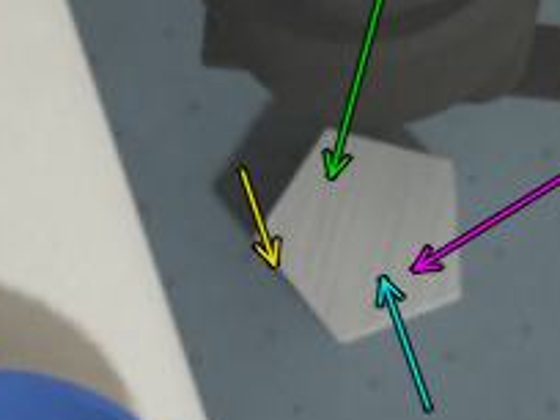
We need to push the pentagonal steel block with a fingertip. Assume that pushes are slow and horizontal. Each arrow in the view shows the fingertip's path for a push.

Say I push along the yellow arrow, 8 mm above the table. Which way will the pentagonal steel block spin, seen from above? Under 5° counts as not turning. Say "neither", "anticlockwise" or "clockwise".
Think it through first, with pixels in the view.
The push goes from (242, 170) to (274, 263).
In the view, it goes mostly down.
The center of mass is at (369, 237).
The push's line passes left of the center of mass.
Pushing down, left of the center of mass, turns it counterclockwise.
Answer: anticlockwise
